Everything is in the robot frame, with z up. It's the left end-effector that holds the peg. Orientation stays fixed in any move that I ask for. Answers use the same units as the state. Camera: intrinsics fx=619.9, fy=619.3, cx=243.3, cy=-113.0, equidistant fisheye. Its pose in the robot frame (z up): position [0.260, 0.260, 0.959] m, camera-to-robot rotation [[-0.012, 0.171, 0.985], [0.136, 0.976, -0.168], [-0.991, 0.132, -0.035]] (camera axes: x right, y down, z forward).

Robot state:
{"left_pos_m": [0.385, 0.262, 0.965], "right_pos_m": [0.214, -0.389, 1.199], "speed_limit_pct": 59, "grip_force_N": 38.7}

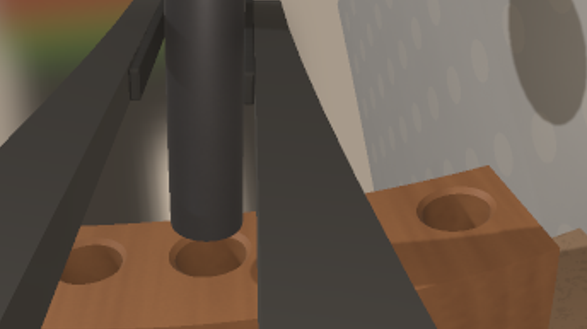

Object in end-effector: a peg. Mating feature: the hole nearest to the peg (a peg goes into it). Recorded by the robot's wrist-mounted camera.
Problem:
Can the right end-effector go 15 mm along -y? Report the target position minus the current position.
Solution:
[0.000, -0.015, 0.000]
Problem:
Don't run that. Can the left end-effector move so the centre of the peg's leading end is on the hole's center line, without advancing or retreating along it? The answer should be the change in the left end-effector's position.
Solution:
[0.005, -0.001, 0.001]
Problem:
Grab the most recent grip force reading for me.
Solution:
38.7 N
